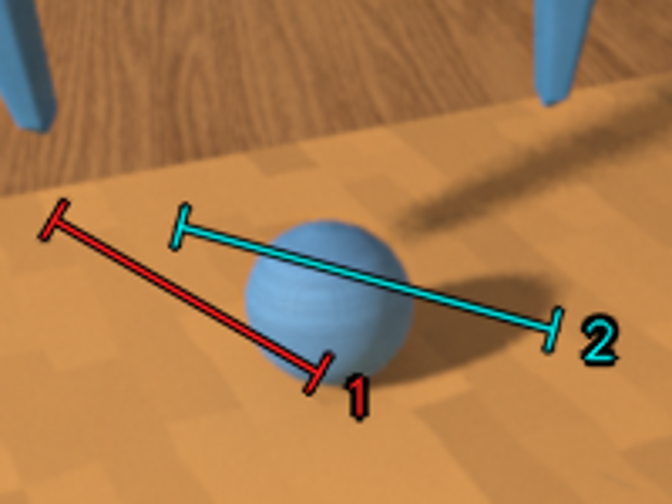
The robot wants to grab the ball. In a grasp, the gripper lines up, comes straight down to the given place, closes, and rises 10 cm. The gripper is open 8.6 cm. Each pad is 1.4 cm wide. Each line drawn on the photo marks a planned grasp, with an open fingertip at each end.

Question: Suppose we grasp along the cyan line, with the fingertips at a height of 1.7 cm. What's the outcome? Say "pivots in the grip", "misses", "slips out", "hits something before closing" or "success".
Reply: success
